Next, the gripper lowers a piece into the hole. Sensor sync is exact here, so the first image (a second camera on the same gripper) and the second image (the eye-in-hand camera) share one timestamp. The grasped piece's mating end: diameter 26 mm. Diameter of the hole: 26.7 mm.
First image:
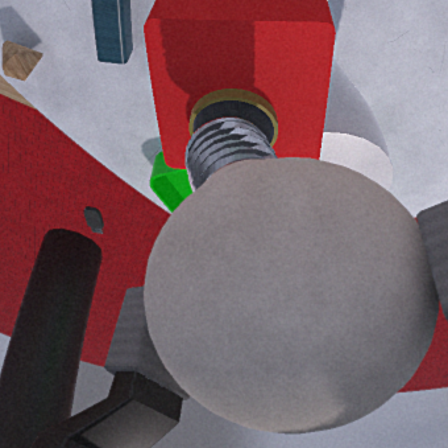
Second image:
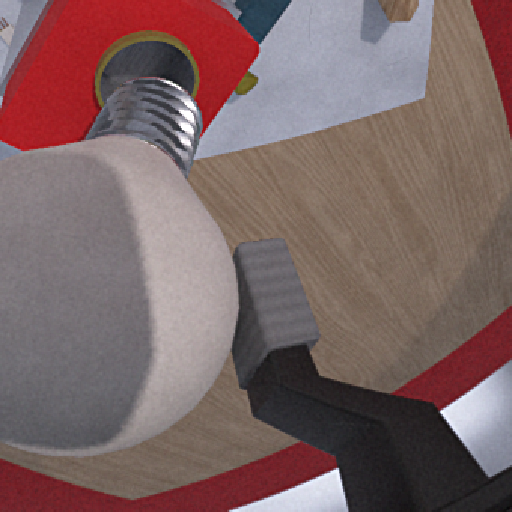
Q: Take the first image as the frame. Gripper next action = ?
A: Tilt the piece's tail end 14° left and 17° away from the camera, pivoting on its leading end. Move the piece 2 mm right and 2 mm away from the camera. Then slide it straight in.
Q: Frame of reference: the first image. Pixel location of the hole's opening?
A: (233, 131)
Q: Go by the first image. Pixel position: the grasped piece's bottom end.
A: (225, 152)
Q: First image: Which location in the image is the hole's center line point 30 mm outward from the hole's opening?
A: (228, 204)
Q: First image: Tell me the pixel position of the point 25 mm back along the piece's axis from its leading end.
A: (246, 200)
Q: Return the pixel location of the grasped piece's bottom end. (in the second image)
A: (154, 116)
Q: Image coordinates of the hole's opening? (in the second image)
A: (148, 84)
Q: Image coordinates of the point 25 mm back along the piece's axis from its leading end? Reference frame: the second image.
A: (127, 179)
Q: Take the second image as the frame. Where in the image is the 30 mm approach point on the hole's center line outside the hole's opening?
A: (166, 144)
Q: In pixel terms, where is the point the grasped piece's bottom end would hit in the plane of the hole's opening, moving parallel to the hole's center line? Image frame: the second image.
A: (148, 94)
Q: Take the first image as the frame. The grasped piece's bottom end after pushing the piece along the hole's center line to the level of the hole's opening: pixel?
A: (228, 125)
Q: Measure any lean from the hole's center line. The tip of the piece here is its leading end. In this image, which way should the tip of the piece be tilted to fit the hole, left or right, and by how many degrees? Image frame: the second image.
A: Left, 22 degrees
